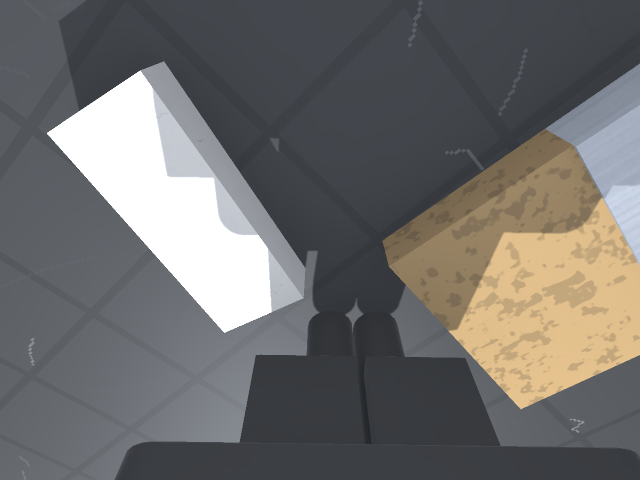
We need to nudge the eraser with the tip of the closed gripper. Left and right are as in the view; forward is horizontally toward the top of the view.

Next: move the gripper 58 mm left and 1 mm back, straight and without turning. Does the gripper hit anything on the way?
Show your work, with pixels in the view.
Path of the gripper's tip: (351, 333) to (147, 335)
Height above the table: 6 mm to 6 mm
After 16 mm, a finger hits the eraser at (239, 325).
Answer: Yes.

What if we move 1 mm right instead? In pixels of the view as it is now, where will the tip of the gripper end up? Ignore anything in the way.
(355, 333)

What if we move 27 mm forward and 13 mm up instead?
(360, 285)

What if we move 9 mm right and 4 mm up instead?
(387, 342)
